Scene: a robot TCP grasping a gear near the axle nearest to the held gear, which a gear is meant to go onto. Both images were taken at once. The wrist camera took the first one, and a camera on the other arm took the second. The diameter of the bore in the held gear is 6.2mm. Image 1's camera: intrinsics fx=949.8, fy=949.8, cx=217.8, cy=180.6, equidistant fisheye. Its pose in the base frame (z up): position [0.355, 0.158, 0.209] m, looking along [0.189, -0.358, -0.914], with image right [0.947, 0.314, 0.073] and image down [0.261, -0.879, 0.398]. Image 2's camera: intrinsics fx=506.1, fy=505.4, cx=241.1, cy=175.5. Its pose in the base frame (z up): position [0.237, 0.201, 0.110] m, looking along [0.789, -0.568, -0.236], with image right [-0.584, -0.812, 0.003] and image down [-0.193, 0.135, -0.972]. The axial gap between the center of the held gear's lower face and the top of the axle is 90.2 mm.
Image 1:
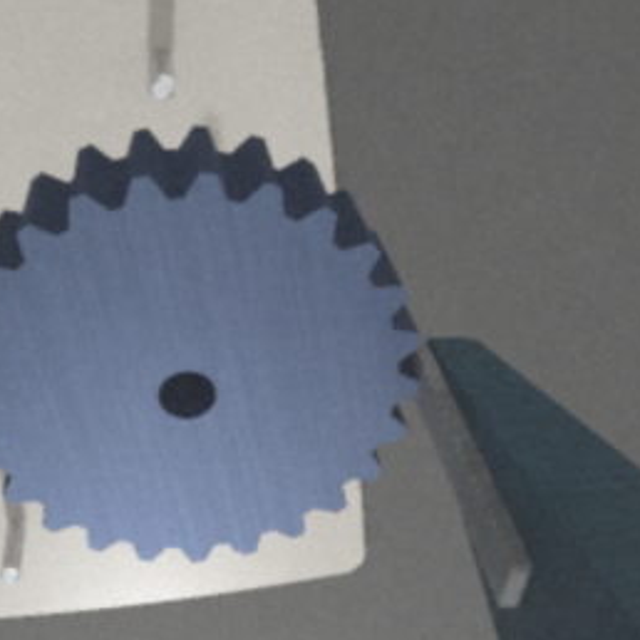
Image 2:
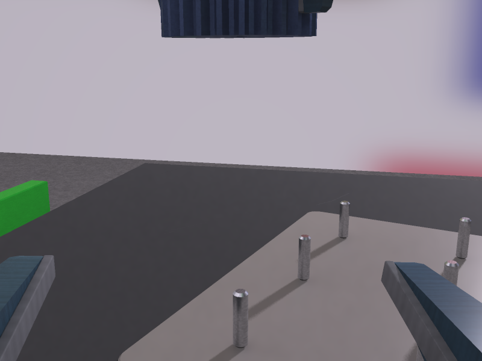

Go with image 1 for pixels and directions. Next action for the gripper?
Shift the gear 0.7 mm left. Then slide it straight on.
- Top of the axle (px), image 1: (161, 89)
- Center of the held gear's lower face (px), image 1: (182, 329)
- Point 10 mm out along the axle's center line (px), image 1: (162, 105)
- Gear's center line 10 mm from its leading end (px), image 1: (185, 377)
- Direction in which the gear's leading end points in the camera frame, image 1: [-0.07, -0.38, 0.92]
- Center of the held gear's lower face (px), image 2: (239, 36)
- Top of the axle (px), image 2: (240, 291)
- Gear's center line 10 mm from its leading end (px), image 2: (239, 4)
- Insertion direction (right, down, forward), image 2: [0.00, 0.97, 0.24]
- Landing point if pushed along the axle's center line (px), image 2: (238, 290)
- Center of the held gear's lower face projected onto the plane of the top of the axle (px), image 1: (165, 88)
